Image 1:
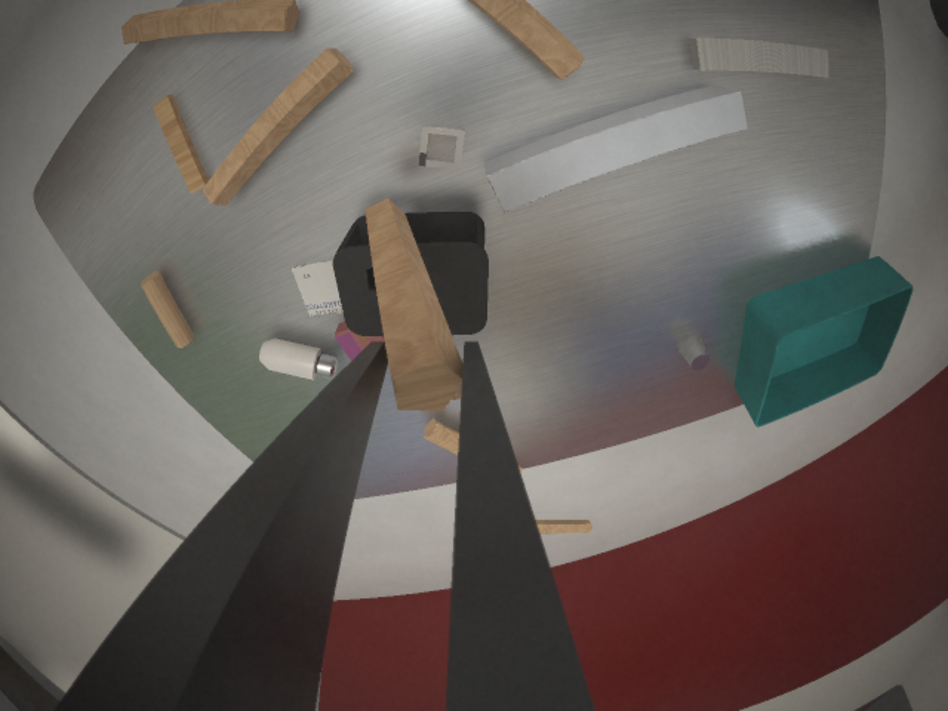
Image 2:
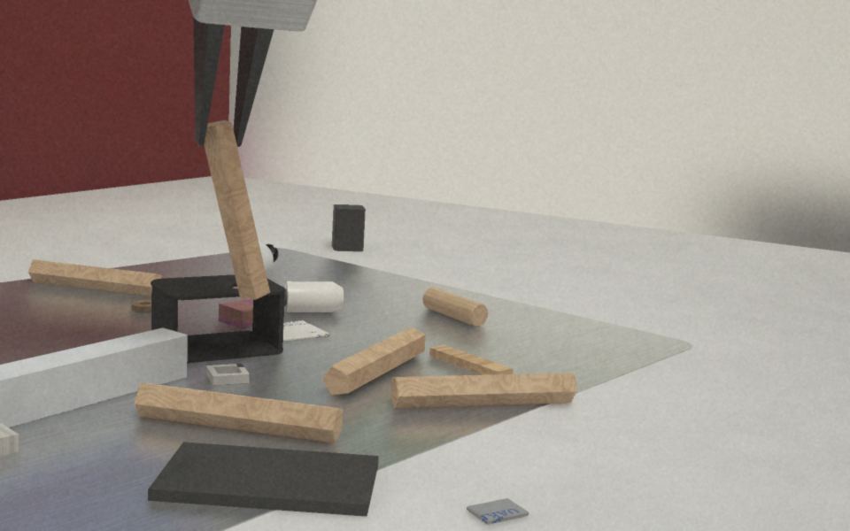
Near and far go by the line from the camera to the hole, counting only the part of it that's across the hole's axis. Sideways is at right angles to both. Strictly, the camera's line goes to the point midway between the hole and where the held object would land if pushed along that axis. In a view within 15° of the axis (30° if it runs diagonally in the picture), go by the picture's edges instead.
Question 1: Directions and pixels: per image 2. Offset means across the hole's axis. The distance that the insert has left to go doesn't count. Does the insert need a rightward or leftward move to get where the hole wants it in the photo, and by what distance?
Leftward, 7.4 mm

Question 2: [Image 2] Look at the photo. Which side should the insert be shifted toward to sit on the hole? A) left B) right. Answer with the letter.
A

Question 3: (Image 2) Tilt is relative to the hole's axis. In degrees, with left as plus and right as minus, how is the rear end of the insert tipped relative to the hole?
+14°

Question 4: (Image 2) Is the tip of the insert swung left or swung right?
It's swung right.

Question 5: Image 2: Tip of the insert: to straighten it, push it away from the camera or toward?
Toward

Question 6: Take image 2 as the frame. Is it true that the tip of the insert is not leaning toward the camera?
Yes

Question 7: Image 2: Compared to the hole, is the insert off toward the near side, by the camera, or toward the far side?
Toward the near side, 32.8 mm.
